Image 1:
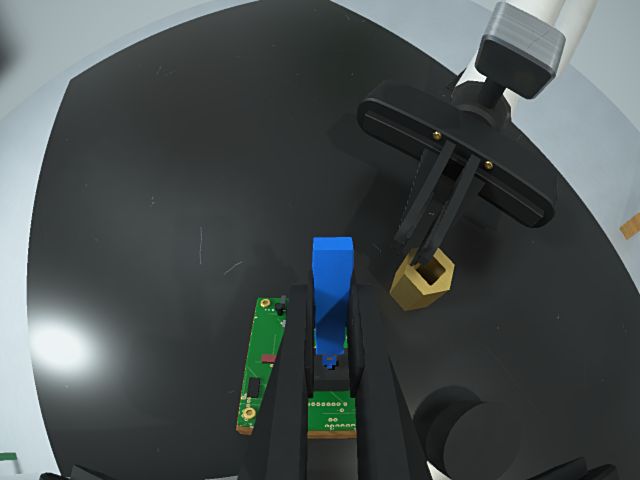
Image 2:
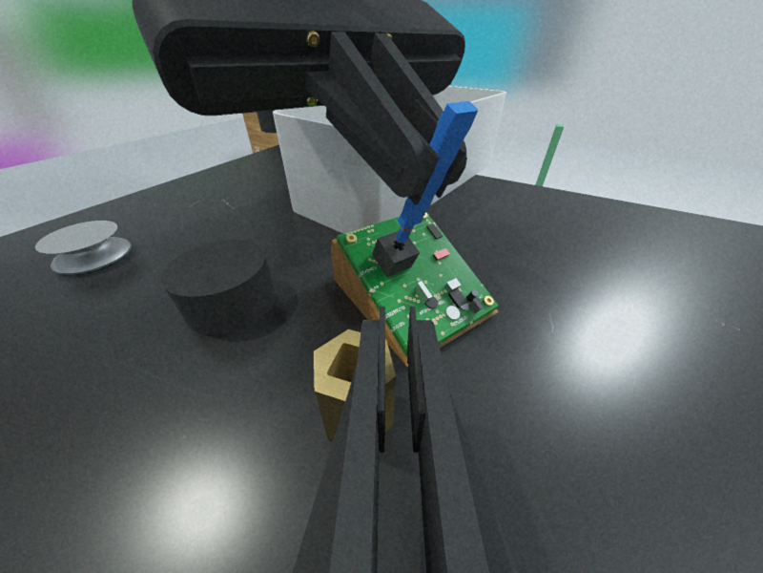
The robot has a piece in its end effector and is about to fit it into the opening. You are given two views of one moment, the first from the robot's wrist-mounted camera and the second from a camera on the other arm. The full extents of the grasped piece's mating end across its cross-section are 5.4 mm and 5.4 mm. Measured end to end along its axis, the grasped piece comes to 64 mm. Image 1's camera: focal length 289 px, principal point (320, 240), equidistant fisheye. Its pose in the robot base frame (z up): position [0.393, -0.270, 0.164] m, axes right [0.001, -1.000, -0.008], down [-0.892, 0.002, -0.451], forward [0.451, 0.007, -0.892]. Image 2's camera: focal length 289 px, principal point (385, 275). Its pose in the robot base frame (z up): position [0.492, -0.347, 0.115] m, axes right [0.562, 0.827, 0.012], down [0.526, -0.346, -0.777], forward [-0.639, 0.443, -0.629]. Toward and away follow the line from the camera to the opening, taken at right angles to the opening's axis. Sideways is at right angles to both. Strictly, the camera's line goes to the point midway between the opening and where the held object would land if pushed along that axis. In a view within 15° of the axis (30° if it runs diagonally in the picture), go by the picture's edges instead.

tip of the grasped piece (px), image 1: (329, 363)
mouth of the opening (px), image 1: (331, 363)
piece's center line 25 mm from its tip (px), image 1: (330, 331)
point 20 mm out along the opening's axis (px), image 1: (333, 340)
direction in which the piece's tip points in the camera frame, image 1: [0.01, 0.77, 0.64]
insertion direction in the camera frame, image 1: [0.01, 0.77, 0.64]
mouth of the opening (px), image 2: (398, 245)
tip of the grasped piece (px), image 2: (401, 239)
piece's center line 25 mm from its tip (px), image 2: (418, 202)
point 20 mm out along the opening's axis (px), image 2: (411, 218)
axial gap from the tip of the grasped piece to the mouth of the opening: 3.1 mm
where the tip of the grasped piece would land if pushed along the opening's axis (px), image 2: (399, 242)
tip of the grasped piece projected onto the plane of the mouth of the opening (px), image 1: (329, 366)
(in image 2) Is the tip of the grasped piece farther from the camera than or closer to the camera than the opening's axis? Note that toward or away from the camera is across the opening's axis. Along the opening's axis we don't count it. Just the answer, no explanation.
farther
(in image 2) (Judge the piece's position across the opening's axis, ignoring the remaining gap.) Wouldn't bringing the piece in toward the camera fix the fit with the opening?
Yes
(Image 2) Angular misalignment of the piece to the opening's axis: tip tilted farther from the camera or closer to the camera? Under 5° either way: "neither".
neither
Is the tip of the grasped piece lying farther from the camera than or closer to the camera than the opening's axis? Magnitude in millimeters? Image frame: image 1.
1.3 mm closer
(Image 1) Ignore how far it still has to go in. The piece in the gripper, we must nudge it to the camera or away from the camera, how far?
Away from the camera, 1.3 mm.
